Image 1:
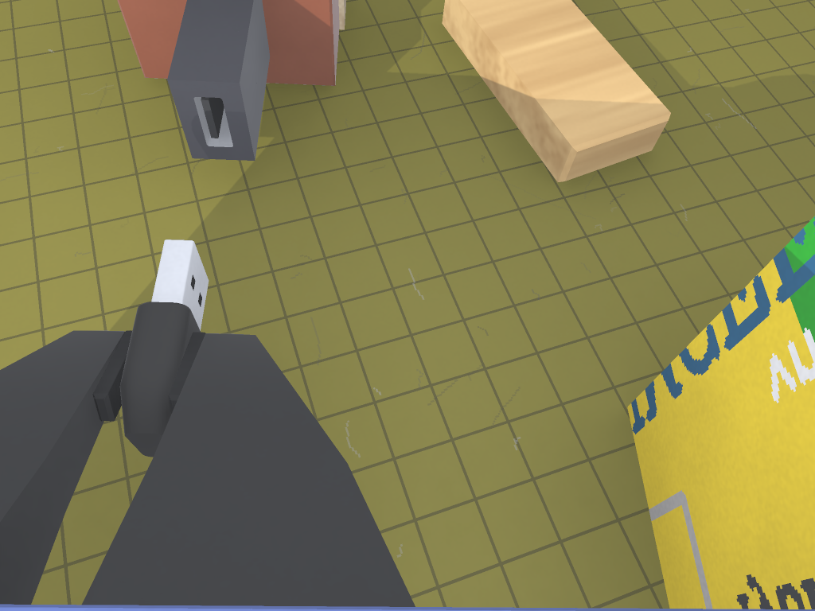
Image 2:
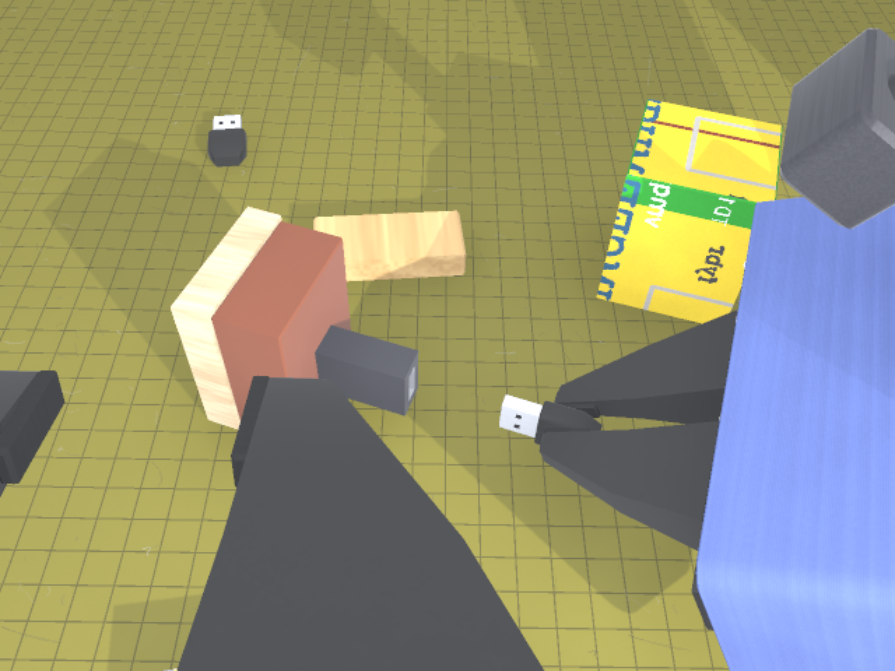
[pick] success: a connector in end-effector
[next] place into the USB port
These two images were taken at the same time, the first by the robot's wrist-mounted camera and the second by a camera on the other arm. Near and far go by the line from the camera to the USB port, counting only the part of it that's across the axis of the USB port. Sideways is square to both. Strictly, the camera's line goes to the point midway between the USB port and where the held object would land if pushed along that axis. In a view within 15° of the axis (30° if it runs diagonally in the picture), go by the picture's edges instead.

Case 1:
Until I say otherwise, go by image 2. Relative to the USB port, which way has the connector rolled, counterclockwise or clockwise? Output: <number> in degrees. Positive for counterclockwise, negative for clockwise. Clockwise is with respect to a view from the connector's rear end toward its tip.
0.0
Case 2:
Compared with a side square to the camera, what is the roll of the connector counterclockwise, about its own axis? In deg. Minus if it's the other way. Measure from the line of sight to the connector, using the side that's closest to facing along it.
-34.8
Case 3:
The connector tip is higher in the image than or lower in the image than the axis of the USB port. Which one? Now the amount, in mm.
0 mm
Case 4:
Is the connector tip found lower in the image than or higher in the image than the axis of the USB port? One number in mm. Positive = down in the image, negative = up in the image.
0
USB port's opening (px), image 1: [214, 123]
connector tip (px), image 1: [187, 260]
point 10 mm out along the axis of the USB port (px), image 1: [206, 164]
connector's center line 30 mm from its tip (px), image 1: [153, 442]
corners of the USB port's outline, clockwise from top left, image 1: [193, 96], [221, 97], [233, 147], [207, 146]
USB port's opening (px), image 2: [411, 383]
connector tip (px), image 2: [502, 410]
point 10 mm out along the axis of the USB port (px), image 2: [441, 392]
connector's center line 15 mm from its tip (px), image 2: [548, 424]
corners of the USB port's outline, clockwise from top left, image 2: [414, 366], [414, 389], [409, 401], [408, 377]
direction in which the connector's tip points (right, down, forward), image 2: [-0.94, -0.27, 0.19]
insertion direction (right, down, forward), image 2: [-0.94, -0.27, 0.19]
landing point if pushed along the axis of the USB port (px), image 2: [411, 383]
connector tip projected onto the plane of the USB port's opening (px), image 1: [214, 122]
